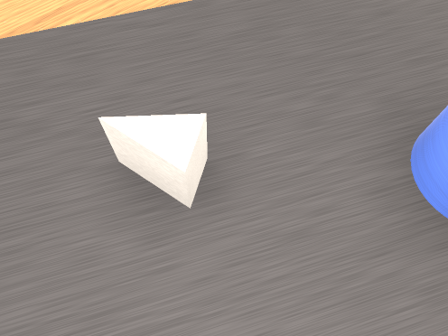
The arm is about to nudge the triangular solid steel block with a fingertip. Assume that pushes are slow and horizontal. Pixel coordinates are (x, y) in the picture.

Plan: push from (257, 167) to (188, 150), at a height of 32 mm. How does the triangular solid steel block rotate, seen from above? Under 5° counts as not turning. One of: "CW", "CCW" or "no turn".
no turn

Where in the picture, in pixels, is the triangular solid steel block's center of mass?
(167, 156)

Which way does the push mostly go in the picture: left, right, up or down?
left
